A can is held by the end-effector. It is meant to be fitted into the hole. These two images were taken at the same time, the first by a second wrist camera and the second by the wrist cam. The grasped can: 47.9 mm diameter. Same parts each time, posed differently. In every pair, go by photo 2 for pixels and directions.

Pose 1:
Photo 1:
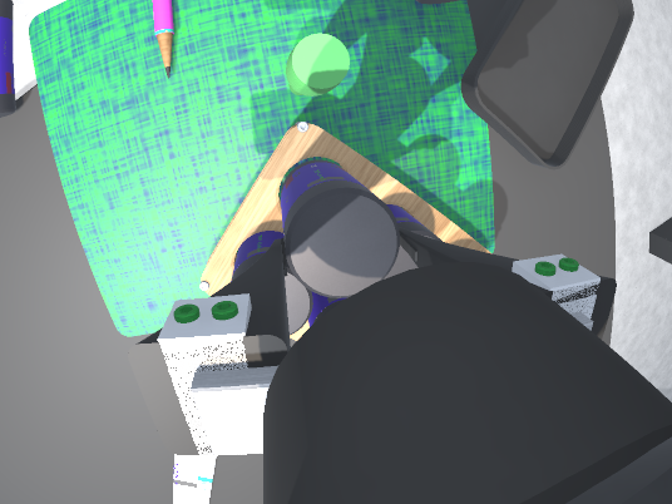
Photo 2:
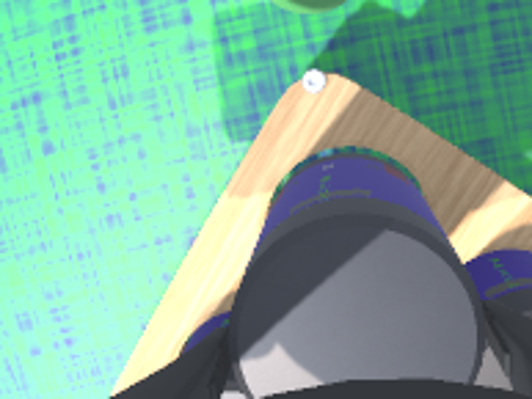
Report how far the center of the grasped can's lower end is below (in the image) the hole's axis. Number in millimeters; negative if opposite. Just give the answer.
0.0

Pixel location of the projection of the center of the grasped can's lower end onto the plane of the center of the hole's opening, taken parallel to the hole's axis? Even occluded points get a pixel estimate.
(349,231)

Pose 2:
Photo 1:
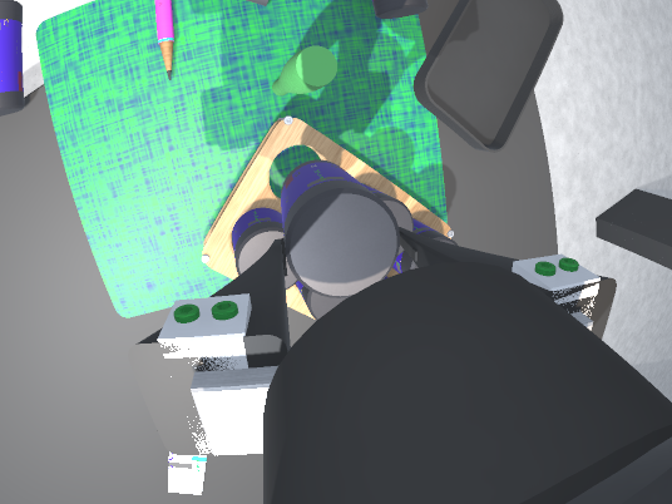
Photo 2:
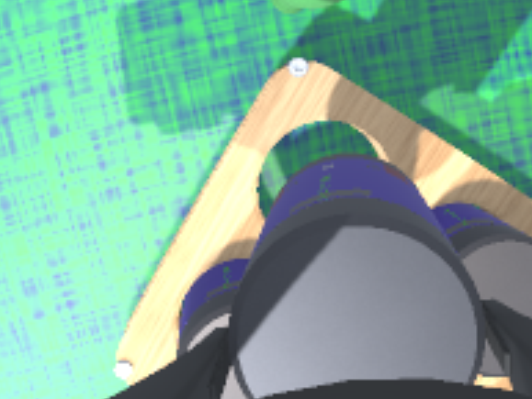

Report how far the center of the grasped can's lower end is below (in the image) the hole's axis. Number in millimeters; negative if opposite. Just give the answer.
4.8

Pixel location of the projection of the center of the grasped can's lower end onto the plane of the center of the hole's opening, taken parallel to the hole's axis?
(324,203)

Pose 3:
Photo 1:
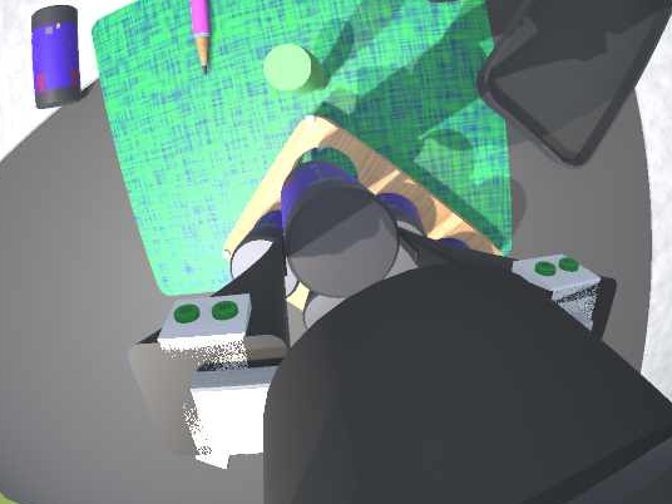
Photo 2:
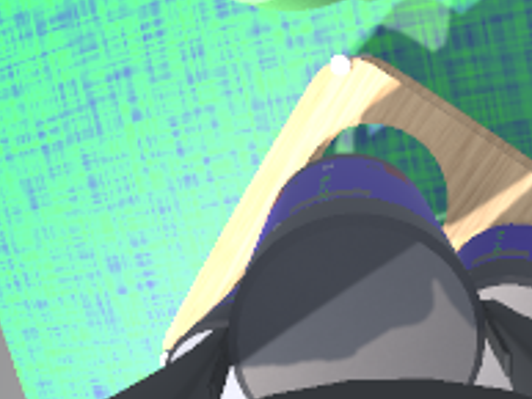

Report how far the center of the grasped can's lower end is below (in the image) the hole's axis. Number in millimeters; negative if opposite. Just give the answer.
3.1

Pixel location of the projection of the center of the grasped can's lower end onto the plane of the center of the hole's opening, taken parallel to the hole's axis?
(371,208)
